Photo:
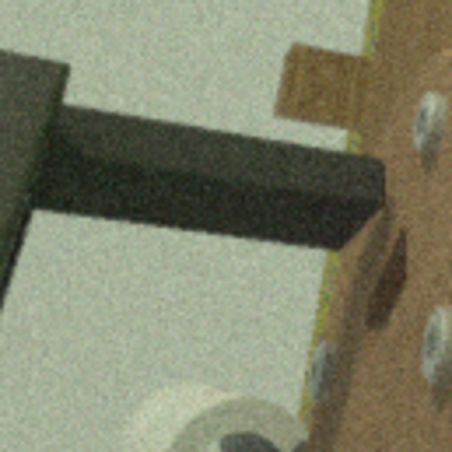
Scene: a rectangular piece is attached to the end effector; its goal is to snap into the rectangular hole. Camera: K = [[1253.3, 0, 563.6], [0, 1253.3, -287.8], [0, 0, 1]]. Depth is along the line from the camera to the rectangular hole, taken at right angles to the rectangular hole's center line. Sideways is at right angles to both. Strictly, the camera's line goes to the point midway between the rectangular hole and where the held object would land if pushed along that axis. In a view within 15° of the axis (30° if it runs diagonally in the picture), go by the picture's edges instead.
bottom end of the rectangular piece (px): (365, 206)
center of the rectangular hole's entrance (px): (385, 294)
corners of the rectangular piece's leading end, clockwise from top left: (385, 165), (385, 203), (346, 246), (346, 208)
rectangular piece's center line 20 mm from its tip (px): (193, 179)
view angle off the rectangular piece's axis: 69 degrees
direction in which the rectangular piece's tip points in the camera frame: [0.86, 0.30, 0.41]
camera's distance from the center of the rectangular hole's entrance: 14.8 cm
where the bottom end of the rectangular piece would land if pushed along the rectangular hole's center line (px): (384, 209)
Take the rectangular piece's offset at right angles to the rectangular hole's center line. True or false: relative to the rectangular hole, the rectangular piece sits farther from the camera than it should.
True
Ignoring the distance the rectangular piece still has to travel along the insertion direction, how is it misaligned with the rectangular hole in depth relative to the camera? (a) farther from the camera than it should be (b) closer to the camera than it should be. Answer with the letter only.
a
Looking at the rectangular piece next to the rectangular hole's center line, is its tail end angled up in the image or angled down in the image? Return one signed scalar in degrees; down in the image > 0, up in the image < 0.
1
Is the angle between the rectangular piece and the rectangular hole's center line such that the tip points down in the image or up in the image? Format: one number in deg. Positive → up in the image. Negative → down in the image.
1
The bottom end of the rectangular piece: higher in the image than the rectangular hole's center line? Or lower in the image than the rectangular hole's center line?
higher
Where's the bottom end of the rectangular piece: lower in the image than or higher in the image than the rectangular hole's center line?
higher
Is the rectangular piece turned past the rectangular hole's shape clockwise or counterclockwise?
clockwise
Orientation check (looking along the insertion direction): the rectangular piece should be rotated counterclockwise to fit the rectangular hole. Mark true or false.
True
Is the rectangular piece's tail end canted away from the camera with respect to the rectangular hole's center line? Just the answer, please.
no
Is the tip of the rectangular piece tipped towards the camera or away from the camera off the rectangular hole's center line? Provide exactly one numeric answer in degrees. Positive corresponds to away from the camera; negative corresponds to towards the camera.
9
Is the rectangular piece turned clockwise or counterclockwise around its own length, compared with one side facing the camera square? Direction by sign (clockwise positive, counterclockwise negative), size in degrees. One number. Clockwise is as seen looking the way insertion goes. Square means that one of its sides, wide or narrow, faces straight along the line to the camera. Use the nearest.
-28
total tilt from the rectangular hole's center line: 9 degrees
